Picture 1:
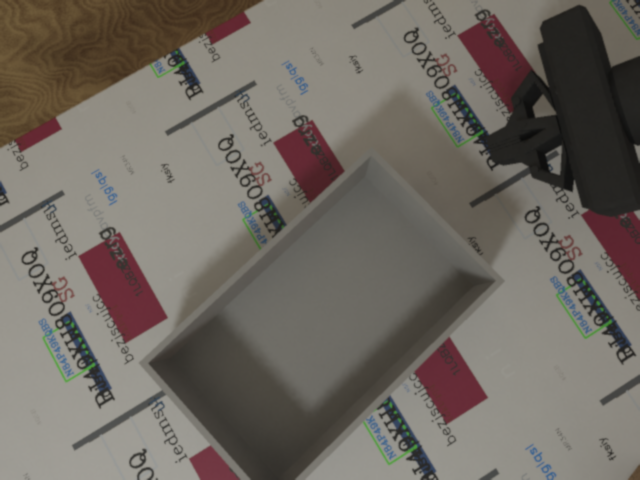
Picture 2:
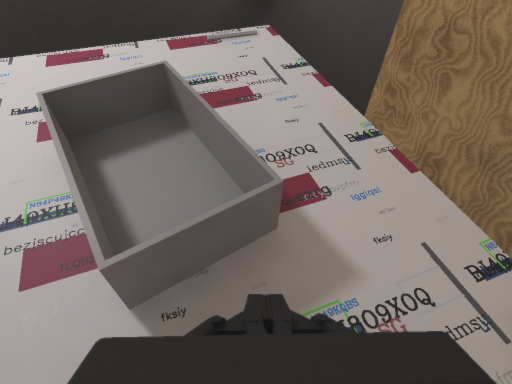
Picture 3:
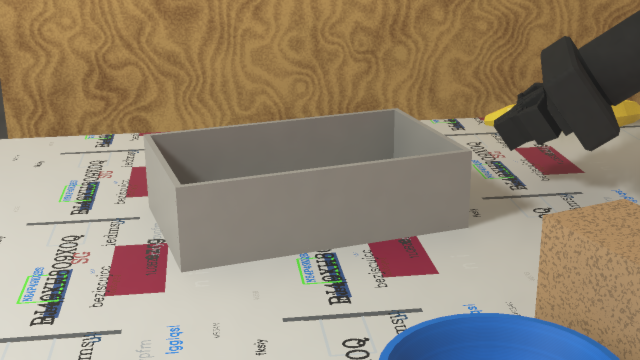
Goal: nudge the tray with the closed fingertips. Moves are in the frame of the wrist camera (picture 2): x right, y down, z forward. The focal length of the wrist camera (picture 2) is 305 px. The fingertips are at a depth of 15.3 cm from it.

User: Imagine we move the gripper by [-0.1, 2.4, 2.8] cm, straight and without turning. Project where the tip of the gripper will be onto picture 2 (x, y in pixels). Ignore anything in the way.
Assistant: [261, 336]

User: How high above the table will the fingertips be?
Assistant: 0.4 cm

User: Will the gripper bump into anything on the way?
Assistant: Yes.

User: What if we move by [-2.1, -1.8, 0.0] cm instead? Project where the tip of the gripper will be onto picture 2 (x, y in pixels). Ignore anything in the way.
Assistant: [222, 278]

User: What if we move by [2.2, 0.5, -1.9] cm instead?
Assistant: [315, 342]
